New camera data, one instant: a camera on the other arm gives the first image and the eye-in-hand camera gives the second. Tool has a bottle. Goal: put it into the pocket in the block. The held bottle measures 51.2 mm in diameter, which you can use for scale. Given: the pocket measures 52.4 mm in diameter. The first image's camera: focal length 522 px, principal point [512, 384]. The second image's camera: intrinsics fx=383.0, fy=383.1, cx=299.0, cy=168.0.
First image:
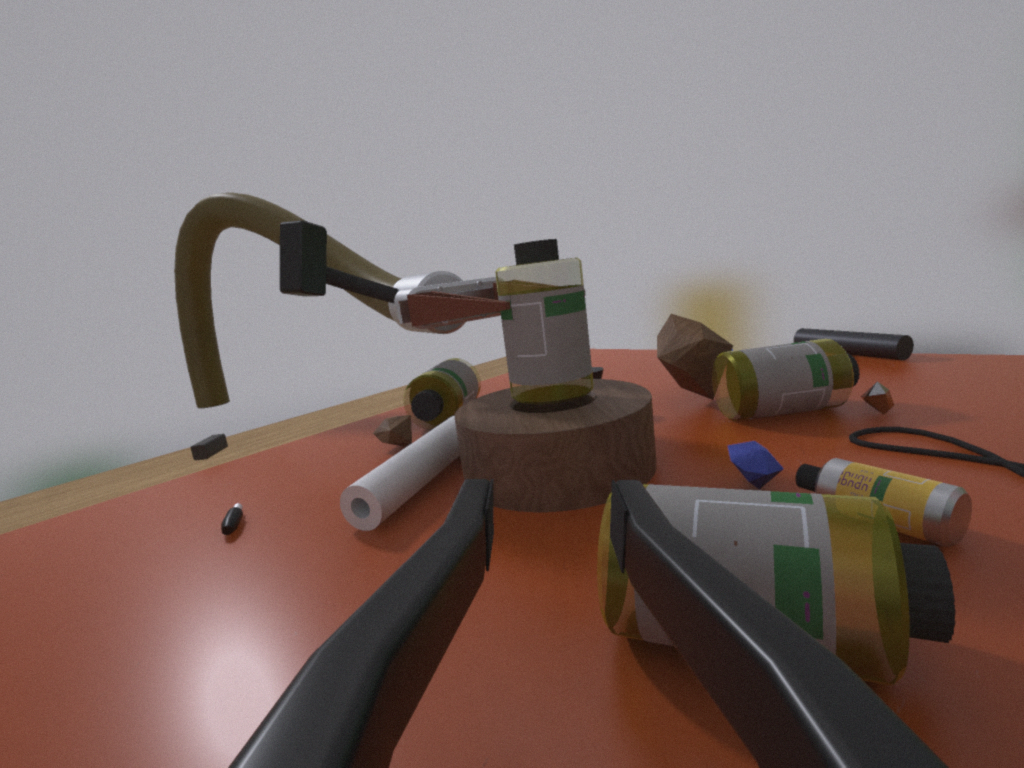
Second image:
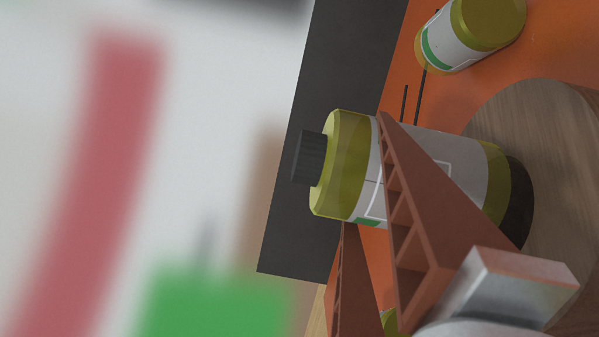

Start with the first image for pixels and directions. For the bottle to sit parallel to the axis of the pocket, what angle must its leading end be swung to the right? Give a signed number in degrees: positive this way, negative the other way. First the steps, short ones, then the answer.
Leading end at [552, 393]
50 mm back along its center line: [543, 313]
If it were straight, that would be at [543, 313]
The difference has a component of 0.0 px to the left
At about 1.66 px/mm, that's 0.0 / 1.66 = 0.0 mm
Its back end leans asin(0.0 / 50) = 0° that way
Answer: 0
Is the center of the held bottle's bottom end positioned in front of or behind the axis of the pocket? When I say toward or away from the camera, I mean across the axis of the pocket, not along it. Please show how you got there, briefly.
The first image: leading end at [552, 393], pocket at [552, 400]
The second image: leading end at [479, 194], pocket at [492, 212]
Let g be the gap along the axis, d the offset away from the first image's camera, and s the offset to the right in the first image
s ≈ 0.2 mm
In the first image it looks 4.1 mm out along the axis: 0.97 g + 0.25 d = 4.1
In the second image it looks -7.3 mm across the axis (down is positive): 0.92 d + 0.39 s = -7.3
Solving: g = 6.3 mm, d = -8.0 mm
Answer: in front
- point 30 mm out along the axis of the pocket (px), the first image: [547, 354]
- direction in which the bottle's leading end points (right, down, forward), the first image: [0.13, 0.97, 0.21]
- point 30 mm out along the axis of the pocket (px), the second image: [433, 200]
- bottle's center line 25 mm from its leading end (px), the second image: [431, 184]
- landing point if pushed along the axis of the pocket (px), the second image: [491, 197]
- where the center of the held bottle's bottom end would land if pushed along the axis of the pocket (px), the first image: [553, 403]
